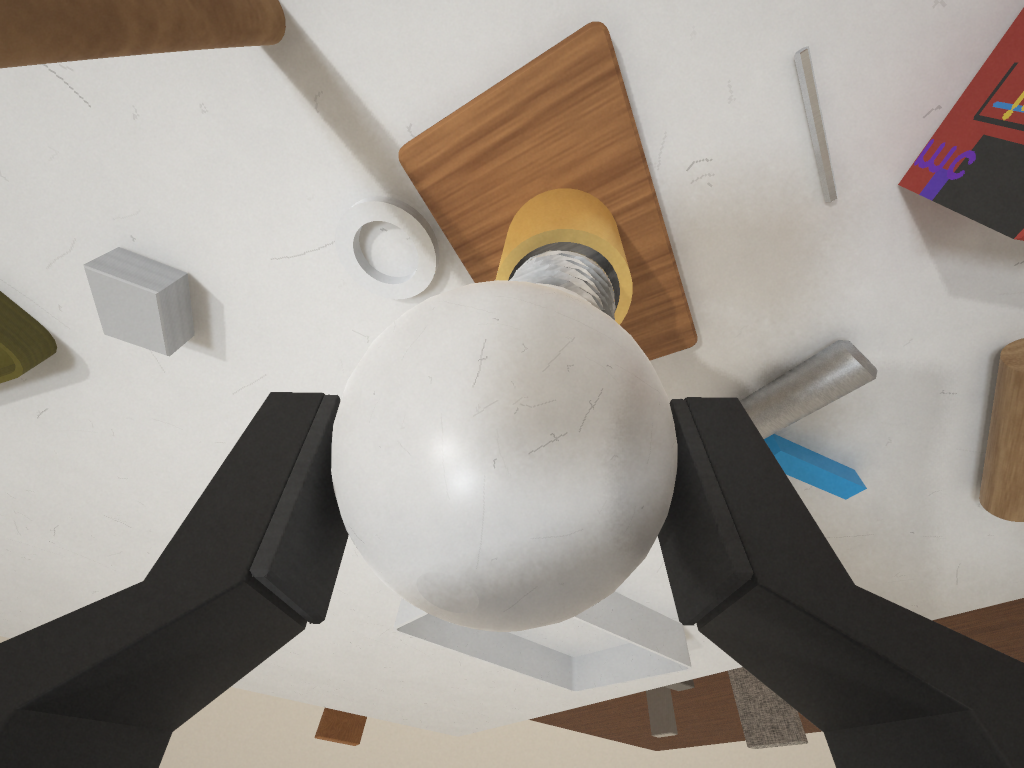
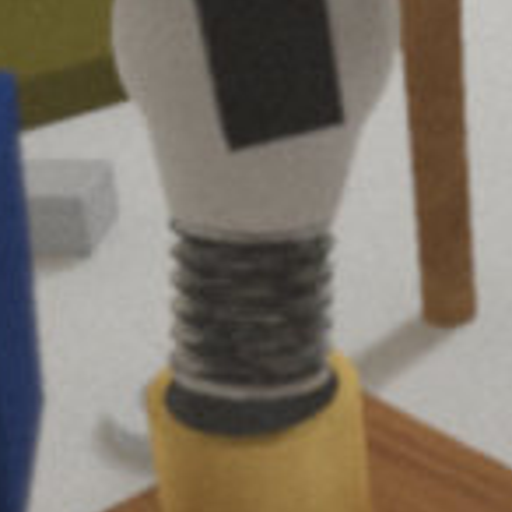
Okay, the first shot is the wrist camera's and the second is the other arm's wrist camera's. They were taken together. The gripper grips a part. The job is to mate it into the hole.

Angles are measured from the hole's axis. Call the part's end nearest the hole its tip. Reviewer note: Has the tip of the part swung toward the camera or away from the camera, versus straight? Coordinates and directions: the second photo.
The tip has swung 10° toward the camera.

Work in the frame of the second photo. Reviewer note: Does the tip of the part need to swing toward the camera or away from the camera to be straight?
The tip needs to swing 10° away from the camera.

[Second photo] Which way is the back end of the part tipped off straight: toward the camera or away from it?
The back end is tipped away from the camera.

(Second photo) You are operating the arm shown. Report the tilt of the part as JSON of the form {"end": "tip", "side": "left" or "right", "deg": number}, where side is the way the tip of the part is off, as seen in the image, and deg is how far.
{"end": "tip", "side": "left", "deg": 7}

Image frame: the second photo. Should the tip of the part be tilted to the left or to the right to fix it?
The tip should be tilted to the right.

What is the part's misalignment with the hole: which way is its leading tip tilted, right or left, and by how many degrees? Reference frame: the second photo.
Left, 7 degrees
